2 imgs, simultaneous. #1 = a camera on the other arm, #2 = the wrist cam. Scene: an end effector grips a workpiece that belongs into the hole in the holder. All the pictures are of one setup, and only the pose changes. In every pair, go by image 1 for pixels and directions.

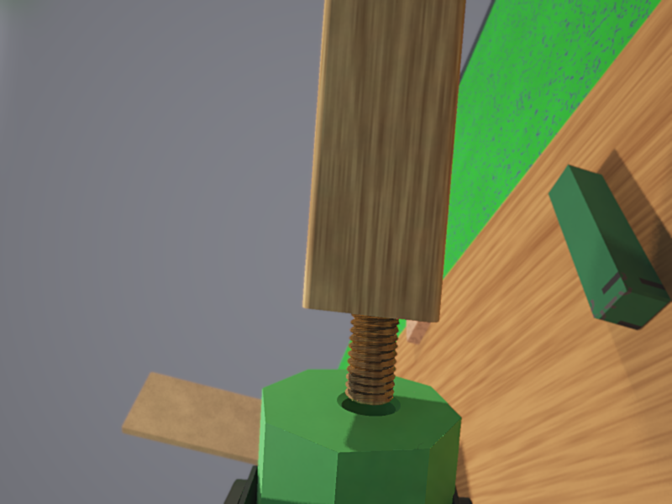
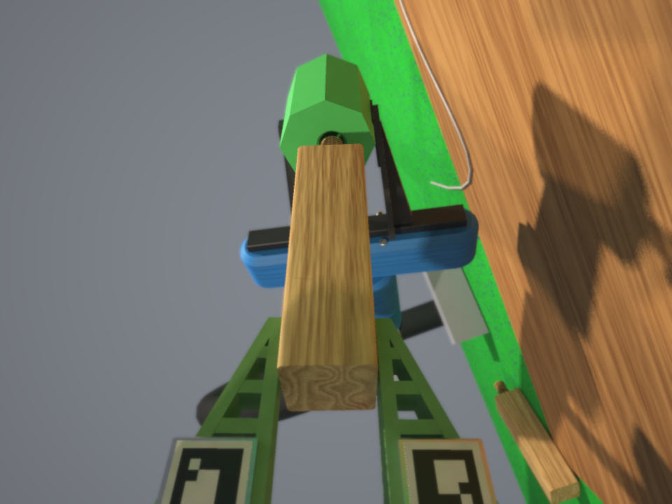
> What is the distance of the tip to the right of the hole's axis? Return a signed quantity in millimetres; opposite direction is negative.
0.0

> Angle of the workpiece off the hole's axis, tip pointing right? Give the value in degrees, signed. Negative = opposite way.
0

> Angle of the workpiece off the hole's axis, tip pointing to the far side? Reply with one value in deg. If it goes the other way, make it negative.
0
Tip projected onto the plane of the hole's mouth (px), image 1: (368, 401)
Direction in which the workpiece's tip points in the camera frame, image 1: [-0.07, 0.99, 0.10]

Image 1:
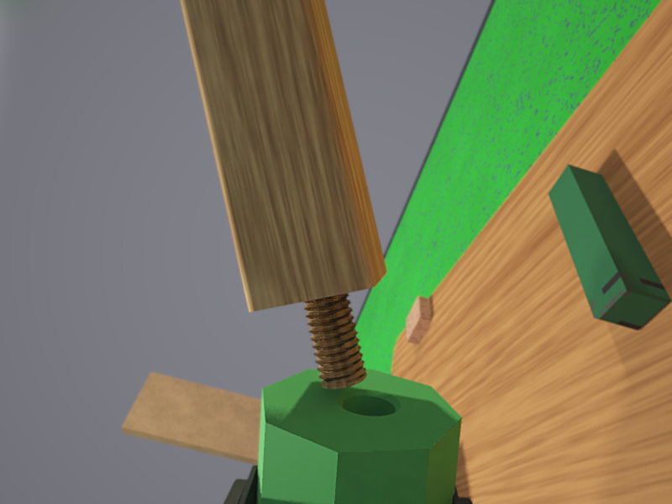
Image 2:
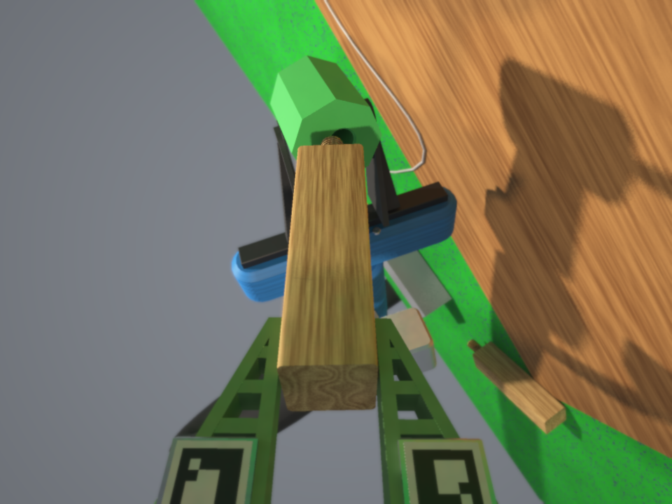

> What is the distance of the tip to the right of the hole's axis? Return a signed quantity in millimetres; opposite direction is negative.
-5.2

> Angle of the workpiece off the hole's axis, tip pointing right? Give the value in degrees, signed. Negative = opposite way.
17

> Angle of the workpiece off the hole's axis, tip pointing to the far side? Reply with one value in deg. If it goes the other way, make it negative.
-3
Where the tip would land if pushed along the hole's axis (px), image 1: (343, 396)
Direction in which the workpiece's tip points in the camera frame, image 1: [0.22, 0.98, 0.04]

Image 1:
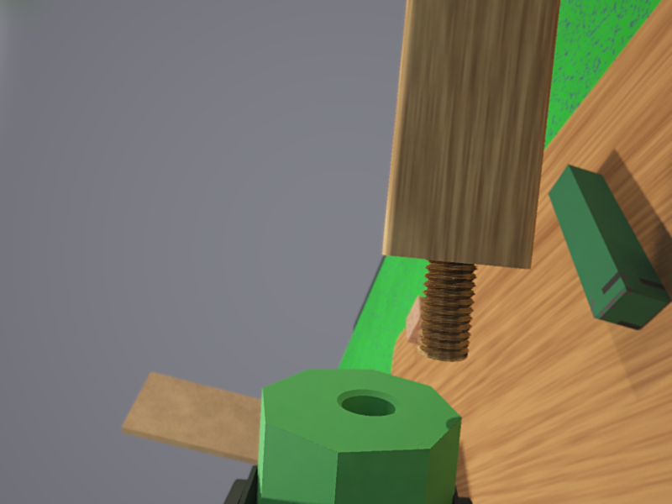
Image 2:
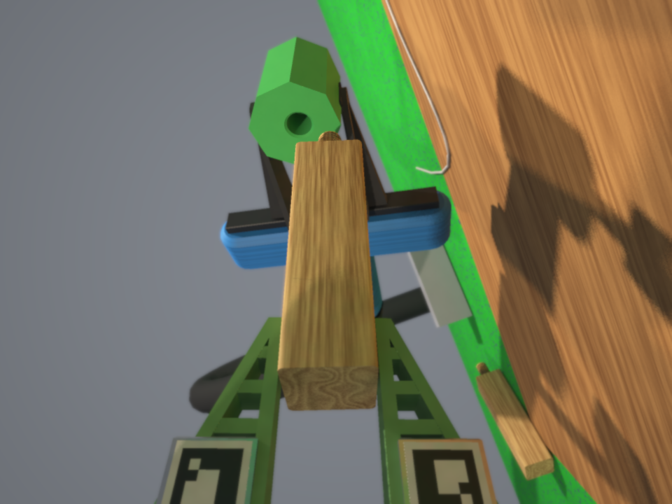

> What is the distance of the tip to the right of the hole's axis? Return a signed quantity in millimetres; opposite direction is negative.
13.5

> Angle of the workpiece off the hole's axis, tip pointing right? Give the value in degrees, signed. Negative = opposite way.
-1

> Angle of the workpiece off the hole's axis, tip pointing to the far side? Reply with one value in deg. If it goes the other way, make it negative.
0
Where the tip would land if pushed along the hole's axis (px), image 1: (436, 413)
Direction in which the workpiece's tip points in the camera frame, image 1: [-0.08, 0.99, 0.11]

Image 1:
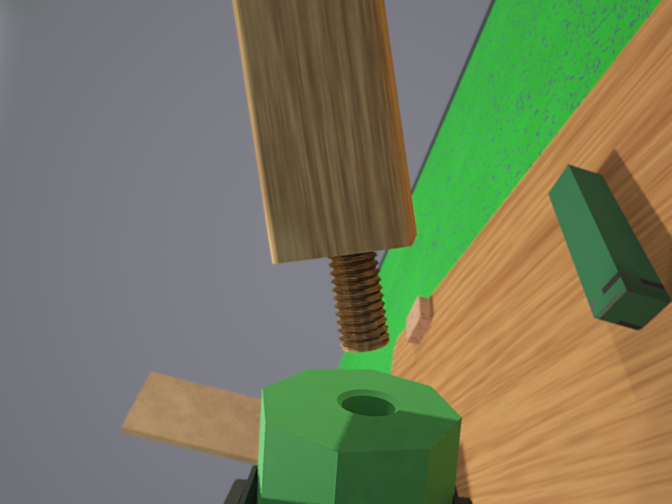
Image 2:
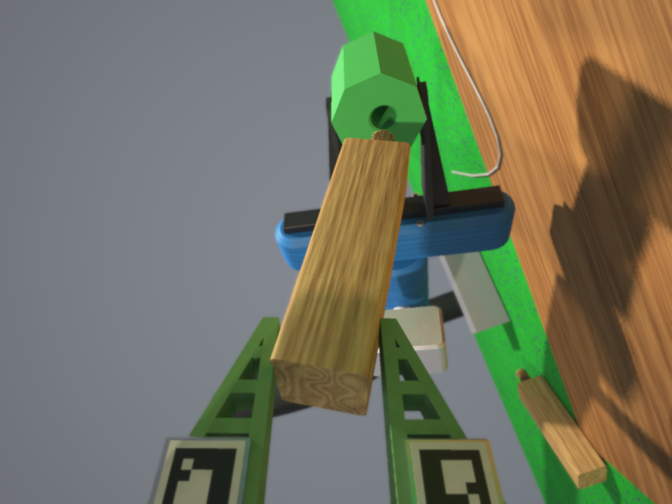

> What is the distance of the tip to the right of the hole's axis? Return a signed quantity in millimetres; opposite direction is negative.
-1.5

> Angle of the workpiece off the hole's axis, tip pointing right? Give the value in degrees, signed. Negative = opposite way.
12
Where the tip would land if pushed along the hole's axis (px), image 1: (360, 406)
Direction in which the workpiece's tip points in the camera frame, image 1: [0.15, 0.98, 0.10]

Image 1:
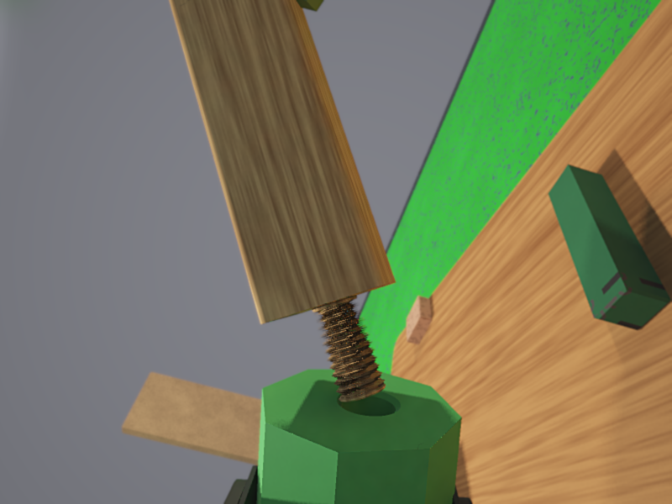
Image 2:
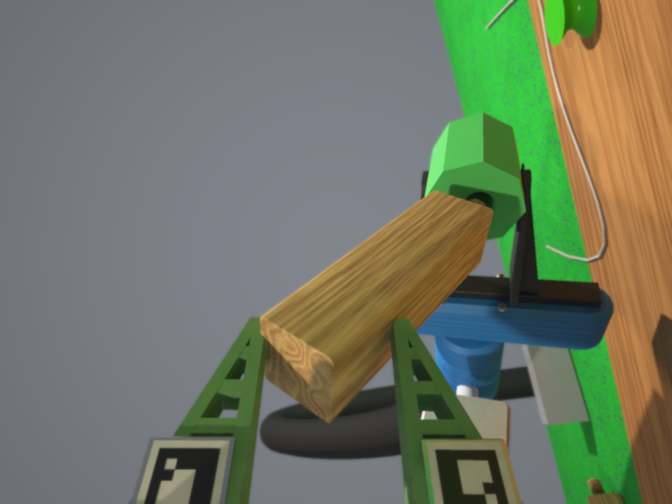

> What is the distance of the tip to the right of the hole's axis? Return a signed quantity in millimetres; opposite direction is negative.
-1.2

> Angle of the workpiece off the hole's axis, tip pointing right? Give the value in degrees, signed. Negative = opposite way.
22

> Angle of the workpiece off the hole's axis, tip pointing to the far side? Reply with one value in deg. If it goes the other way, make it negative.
-11
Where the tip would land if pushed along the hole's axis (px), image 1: (362, 403)
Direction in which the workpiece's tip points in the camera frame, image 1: [0.30, 0.95, -0.11]

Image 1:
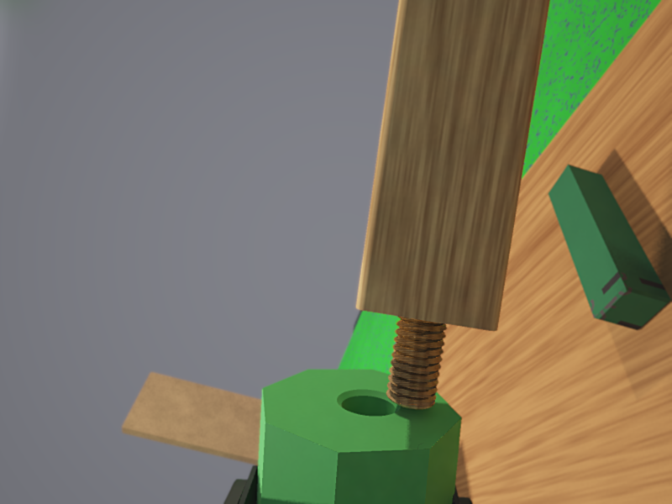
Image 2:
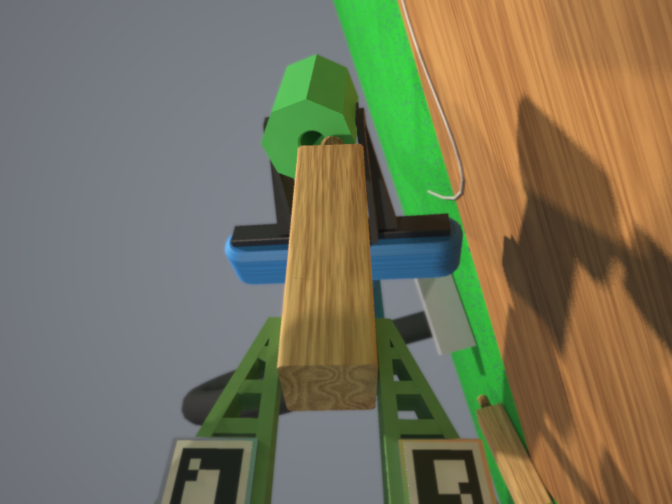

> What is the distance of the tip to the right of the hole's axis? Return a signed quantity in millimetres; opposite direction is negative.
8.2

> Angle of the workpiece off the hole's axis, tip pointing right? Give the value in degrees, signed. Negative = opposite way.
-3

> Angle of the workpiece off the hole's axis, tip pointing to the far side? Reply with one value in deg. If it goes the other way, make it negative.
1
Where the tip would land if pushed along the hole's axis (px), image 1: (409, 407)
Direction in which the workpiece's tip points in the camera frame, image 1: [-0.12, 0.98, 0.13]
